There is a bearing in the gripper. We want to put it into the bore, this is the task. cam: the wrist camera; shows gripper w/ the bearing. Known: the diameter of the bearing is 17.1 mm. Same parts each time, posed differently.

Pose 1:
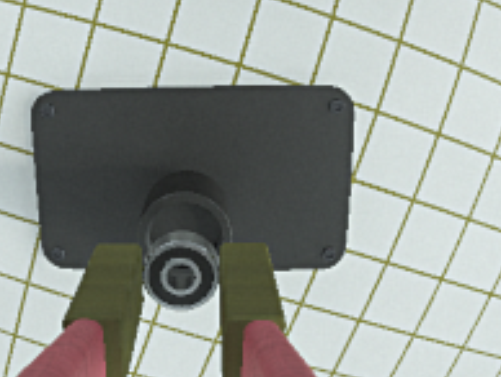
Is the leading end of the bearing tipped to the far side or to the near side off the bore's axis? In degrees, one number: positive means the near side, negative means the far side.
0

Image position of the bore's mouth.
(184, 238)

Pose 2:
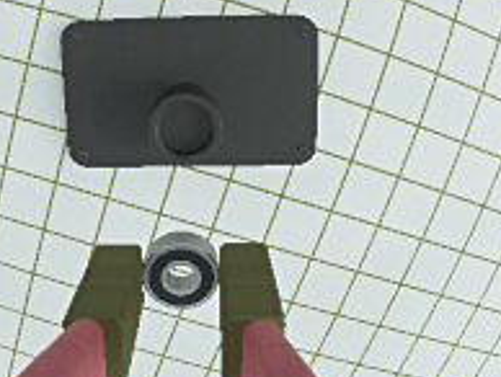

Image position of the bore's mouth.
(185, 130)

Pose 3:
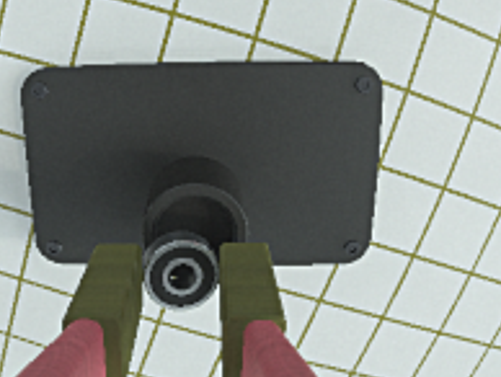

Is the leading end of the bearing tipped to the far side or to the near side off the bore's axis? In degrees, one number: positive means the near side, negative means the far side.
-4

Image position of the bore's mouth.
(194, 235)

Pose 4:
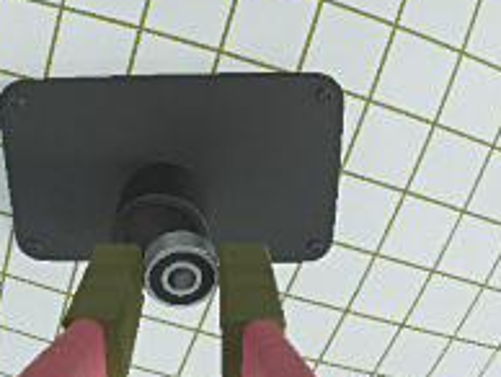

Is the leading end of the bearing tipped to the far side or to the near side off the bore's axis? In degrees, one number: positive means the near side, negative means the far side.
+3

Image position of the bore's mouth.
(159, 241)

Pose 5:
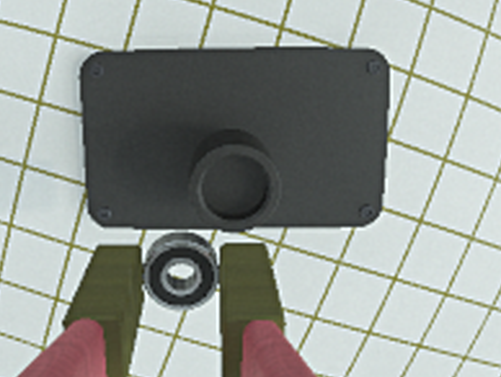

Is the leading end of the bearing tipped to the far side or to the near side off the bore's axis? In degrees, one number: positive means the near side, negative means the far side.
0

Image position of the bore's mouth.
(235, 190)

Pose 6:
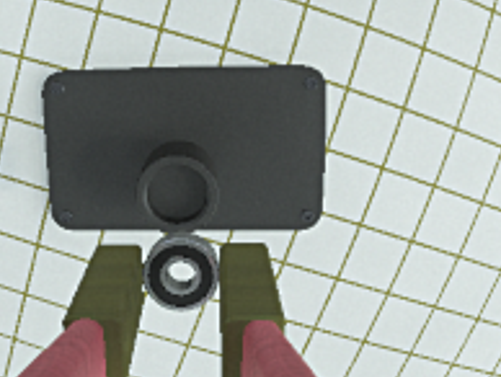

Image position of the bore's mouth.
(176, 196)

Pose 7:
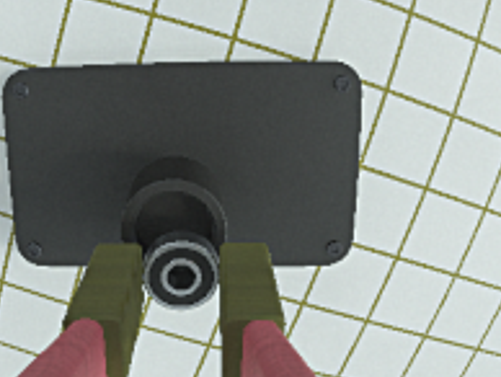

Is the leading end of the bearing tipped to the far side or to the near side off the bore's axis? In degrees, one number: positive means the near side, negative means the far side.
+1

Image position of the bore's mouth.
(173, 232)

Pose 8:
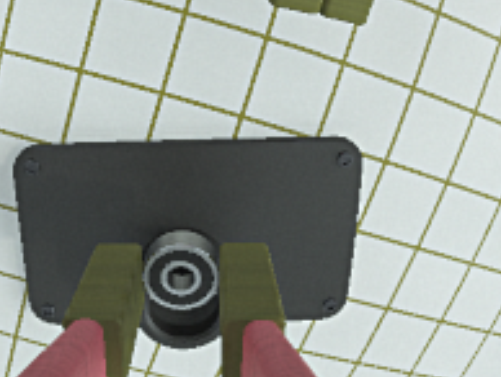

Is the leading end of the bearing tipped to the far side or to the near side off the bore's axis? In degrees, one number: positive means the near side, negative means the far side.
+3

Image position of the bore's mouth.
(184, 310)
